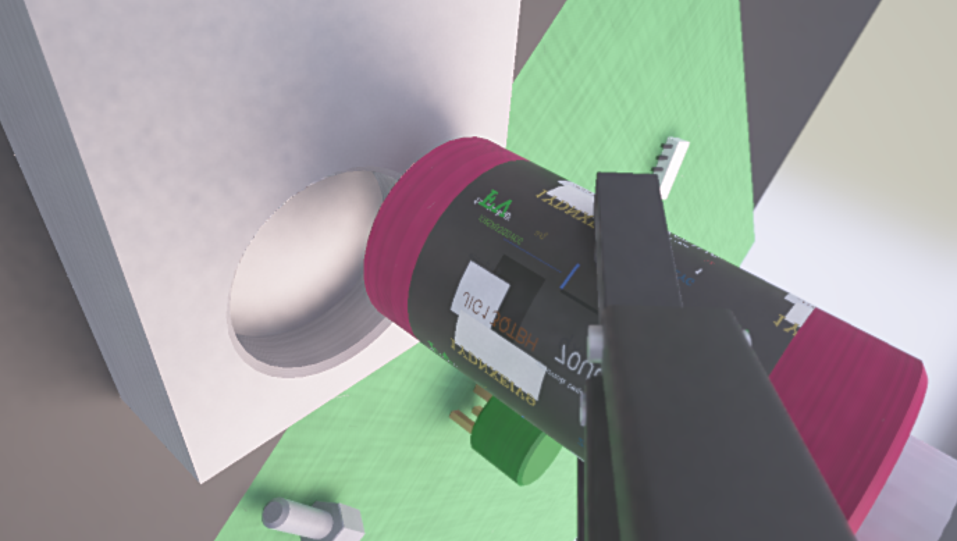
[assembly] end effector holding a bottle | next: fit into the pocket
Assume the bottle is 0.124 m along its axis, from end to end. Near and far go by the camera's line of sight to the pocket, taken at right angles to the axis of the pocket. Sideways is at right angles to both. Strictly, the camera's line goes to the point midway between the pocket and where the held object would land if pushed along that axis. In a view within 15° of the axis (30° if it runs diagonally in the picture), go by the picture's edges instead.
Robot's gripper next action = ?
Move the bottle 24 mm toward the bottom of the picture and 4 mm nearer to the camera. Then slide it straight in.
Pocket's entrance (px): (343, 276)
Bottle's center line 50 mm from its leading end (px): (595, 324)
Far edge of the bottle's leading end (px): (478, 261)
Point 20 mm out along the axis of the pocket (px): (395, 314)
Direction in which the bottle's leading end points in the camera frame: [-0.79, -0.46, 0.39]
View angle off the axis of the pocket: 50°
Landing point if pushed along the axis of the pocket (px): (405, 207)
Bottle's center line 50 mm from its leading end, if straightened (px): (595, 324)
